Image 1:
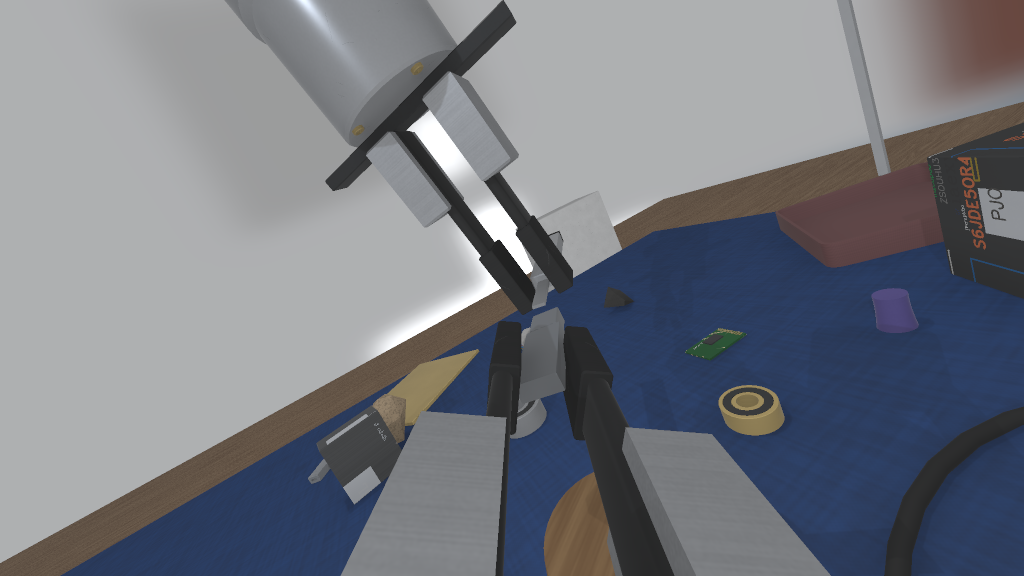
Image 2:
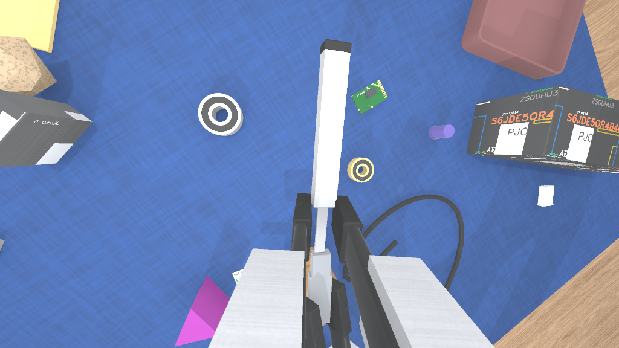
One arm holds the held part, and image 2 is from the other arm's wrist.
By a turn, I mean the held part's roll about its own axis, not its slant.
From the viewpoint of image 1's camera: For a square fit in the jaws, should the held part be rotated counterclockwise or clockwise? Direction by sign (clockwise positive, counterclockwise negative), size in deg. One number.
31
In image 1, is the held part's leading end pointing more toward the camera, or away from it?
away
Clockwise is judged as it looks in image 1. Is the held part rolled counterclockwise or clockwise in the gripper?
counterclockwise
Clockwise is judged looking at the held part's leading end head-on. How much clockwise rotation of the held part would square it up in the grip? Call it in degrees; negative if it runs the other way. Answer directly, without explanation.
-31
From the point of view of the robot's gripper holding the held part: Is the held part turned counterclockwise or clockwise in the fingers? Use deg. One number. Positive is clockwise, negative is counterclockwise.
-31
